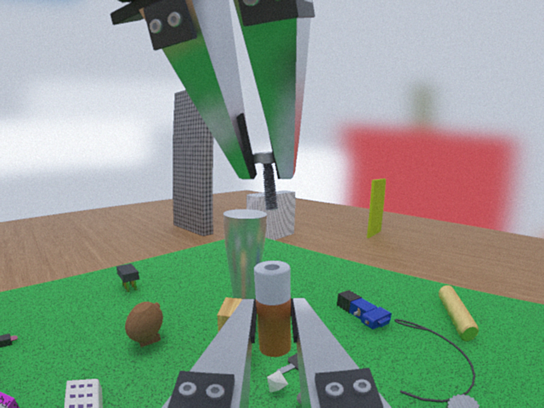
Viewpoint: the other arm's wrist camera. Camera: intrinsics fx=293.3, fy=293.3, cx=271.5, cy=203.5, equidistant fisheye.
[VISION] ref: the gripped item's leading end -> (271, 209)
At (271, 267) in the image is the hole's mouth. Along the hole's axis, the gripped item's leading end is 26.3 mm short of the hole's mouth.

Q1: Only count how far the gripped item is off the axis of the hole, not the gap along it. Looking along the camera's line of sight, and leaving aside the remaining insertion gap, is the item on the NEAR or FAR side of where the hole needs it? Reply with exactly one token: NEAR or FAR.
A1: FAR

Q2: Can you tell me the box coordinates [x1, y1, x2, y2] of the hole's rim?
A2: [264, 264, 279, 270]

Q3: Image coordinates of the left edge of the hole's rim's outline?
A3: (264, 267)

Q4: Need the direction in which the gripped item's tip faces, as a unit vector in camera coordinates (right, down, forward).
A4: [0.09, 0.98, 0.18]

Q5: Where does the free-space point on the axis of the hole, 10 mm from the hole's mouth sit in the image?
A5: (271, 246)

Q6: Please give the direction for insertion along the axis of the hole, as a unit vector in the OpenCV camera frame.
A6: [0.04, 0.98, 0.18]

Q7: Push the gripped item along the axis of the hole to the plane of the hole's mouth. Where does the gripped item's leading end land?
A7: (273, 265)

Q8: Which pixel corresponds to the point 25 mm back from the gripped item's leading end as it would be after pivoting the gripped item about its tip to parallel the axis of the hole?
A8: (269, 151)
